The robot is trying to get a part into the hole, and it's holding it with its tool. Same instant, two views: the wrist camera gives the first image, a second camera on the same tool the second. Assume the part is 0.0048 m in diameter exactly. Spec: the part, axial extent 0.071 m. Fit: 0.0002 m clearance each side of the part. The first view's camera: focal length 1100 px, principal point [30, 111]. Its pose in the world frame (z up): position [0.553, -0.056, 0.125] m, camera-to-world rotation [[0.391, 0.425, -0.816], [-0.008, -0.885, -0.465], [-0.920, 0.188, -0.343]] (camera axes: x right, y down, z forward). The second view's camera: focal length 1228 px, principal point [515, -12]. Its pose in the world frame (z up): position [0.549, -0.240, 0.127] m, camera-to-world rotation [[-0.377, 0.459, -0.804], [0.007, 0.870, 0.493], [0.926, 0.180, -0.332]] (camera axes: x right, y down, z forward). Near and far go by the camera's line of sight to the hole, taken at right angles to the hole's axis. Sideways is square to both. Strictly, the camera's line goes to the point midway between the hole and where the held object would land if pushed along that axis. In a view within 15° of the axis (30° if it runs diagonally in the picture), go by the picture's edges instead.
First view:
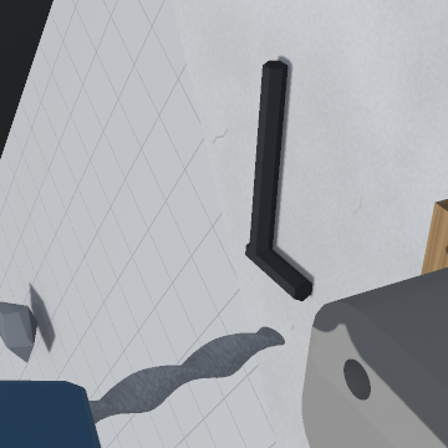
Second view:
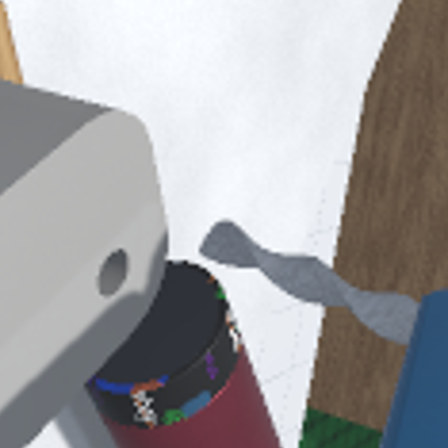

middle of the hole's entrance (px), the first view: [356, 379]
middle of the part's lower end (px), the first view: [272, 336]
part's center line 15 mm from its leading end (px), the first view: [178, 376]
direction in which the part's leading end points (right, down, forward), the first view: [0.86, -0.24, 0.45]
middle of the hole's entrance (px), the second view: [113, 273]
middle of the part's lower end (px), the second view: [212, 236]
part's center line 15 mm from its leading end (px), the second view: [317, 282]
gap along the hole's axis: 6 mm
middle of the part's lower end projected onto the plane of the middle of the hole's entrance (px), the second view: [170, 224]
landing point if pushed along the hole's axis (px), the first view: [309, 324]
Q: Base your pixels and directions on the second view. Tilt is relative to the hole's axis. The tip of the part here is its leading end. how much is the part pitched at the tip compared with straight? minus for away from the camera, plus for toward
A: -5°
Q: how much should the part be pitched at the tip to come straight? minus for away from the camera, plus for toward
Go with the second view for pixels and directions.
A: +5°
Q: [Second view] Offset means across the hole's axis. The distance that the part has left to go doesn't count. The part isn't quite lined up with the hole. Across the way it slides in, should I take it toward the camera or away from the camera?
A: toward
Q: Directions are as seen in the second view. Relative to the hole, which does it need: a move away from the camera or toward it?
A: toward
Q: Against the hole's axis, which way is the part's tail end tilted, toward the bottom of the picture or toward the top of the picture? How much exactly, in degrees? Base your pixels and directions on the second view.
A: down, 6°
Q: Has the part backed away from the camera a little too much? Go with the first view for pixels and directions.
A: Yes
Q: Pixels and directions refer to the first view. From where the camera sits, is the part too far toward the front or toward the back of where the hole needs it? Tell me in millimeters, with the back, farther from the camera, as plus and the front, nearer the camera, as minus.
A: +6 mm
